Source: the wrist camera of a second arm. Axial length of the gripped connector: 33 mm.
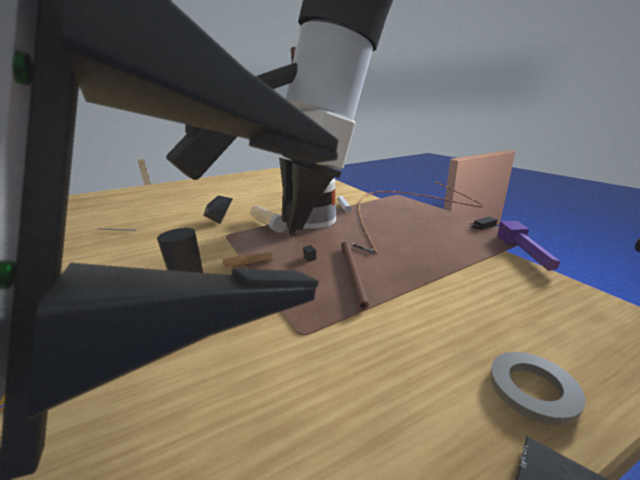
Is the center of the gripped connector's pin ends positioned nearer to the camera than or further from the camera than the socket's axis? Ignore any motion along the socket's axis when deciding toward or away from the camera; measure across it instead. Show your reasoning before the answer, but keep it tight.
Tip at x=292, y=235, socket at x=309, y=248
Gap along the axis ≈ 1.0 mm
Pushed straight in, it lands at x=292, y=235
Its miss has a component of 13.7 px further from the camera
Scale that way ≈ 0.41 px/mm
Offset = 13.7 / 0.41 = 33.4 mm
Answer: Further
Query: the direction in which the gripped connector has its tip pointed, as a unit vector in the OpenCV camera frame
[-0.05, 0.82, 0.57]
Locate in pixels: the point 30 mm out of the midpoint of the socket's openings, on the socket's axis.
x=307, y=219
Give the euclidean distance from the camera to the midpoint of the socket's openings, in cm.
29.8 cm
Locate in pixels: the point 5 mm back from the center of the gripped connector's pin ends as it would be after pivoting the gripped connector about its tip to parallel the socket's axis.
x=291, y=230
